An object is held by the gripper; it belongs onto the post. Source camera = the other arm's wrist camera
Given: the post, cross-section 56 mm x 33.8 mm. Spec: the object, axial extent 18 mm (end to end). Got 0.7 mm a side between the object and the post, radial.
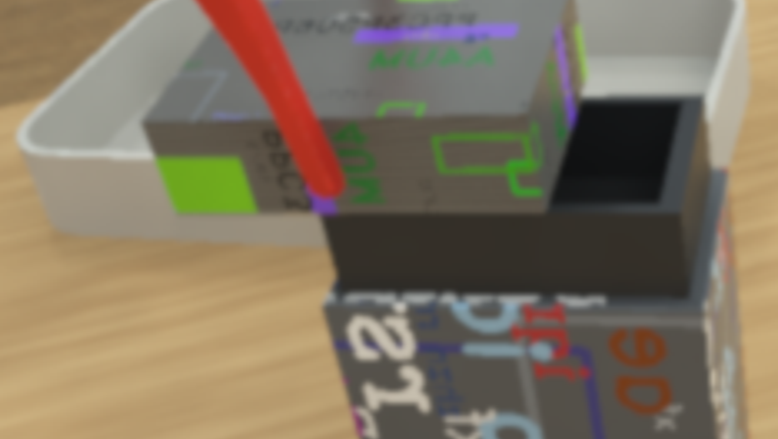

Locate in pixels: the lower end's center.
(389, 144)
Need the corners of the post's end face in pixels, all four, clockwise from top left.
(383, 99), (704, 93), (680, 212), (318, 212)
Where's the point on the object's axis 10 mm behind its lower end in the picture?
(375, 92)
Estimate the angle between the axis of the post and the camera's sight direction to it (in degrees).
59
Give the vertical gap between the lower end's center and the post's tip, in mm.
1.2
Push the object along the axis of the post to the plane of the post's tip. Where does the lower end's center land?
(391, 150)
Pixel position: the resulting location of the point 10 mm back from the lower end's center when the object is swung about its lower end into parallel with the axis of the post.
(377, 91)
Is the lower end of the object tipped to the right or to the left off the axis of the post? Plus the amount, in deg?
1° right
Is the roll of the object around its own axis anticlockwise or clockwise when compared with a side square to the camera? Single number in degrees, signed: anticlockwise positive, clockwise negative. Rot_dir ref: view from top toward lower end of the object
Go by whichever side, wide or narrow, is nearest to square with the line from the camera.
-24
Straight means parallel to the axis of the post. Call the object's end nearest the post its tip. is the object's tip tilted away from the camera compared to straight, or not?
yes
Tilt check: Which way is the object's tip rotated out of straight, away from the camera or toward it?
The tip is rotated 2° away from the camera.
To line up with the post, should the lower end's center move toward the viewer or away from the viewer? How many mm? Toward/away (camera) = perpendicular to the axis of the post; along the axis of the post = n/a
8.1 mm toward
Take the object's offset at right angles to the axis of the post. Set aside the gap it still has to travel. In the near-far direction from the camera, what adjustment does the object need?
Move it nearer the camera.
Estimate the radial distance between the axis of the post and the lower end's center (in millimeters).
21.6
